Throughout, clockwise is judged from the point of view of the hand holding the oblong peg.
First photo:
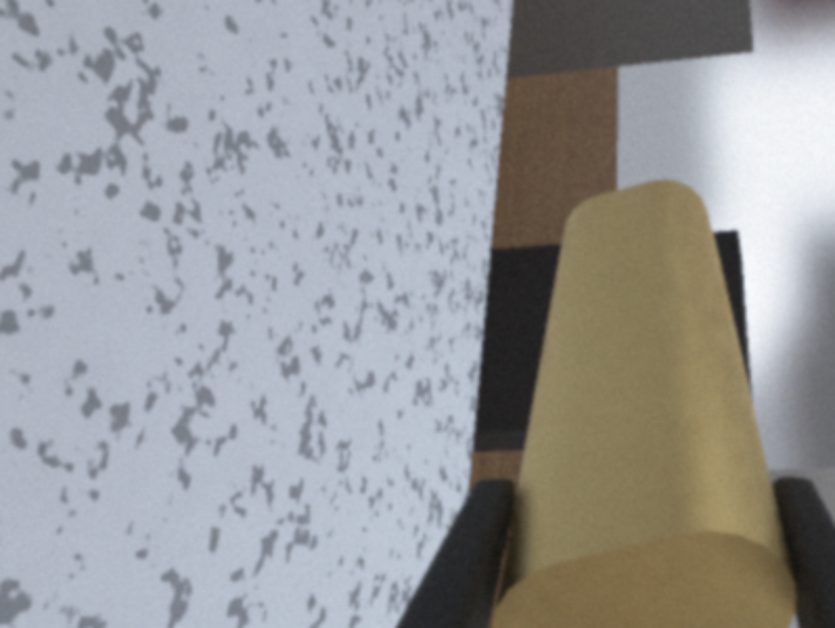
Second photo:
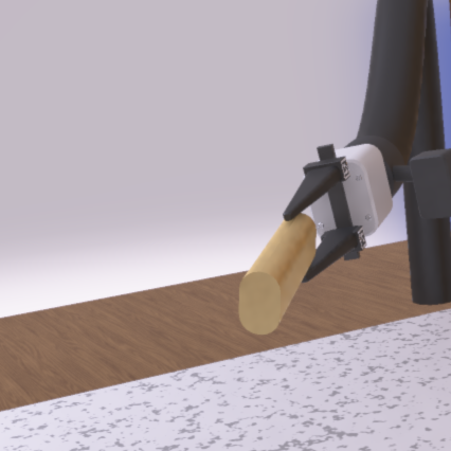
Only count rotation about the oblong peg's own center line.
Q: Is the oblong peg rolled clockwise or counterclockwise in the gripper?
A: Counterclockwise
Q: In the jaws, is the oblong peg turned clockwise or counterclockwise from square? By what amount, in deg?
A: 16.0 degrees counterclockwise
